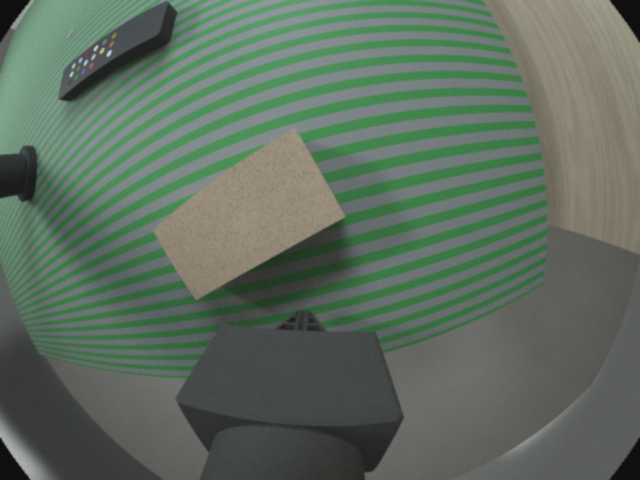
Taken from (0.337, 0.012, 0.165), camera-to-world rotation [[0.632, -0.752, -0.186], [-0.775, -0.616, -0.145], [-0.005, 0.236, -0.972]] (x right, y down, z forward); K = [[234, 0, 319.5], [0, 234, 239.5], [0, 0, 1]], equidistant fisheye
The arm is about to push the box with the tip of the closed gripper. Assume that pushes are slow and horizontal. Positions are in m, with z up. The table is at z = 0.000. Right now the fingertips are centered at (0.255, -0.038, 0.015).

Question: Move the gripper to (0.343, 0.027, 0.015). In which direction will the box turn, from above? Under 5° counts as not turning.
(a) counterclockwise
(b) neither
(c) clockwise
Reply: a
